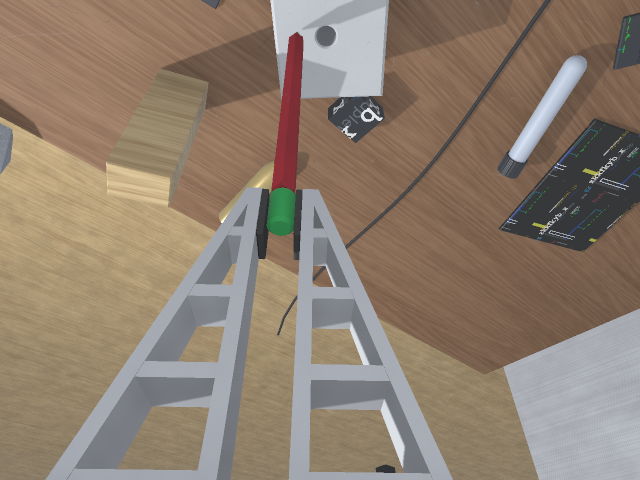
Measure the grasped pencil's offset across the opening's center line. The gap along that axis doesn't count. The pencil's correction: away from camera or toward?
Away from the camera.
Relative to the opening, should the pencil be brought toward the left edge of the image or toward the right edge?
It should be brought toward the right edge.
